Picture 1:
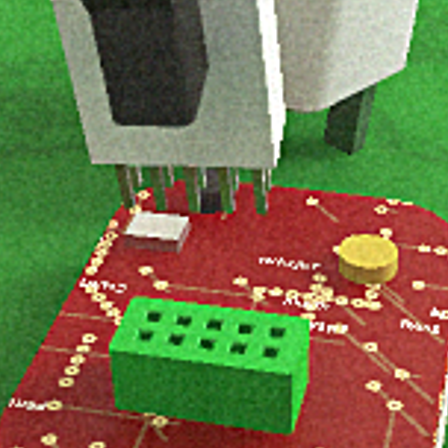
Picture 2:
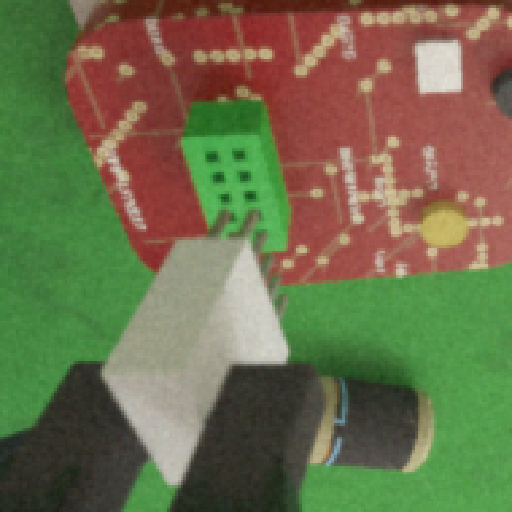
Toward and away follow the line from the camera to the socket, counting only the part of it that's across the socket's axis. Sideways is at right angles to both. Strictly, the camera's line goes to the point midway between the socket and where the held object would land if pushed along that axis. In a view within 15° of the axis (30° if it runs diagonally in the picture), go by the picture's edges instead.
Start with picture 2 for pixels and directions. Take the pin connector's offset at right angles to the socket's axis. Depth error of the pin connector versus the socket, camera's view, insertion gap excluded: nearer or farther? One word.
nearer

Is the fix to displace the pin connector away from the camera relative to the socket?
Yes

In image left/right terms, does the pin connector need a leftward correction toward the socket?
Yes

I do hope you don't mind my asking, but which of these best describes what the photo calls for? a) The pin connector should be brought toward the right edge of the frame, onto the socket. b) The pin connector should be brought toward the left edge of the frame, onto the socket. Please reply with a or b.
b

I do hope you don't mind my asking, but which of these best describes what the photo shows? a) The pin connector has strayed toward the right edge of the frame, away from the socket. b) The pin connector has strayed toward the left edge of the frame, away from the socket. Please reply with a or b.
a

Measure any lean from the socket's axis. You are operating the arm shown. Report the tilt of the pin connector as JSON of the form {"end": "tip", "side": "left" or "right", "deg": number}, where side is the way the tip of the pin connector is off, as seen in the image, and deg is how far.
{"end": "tip", "side": "right", "deg": 11}

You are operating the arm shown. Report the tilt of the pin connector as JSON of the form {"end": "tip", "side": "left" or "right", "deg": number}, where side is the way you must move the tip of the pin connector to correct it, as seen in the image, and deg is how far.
{"end": "tip", "side": "left", "deg": 11}

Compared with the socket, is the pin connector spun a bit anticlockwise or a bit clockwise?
anticlockwise

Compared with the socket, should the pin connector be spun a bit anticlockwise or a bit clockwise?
clockwise

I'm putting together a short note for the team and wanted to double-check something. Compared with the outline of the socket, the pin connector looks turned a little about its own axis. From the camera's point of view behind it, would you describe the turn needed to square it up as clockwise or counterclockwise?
Clockwise
